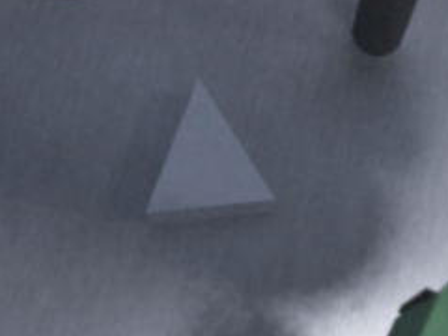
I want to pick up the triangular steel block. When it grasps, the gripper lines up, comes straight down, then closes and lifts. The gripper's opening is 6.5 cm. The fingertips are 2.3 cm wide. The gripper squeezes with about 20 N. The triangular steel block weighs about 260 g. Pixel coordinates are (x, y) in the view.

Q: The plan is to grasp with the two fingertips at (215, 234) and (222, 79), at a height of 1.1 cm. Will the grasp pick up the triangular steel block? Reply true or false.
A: true
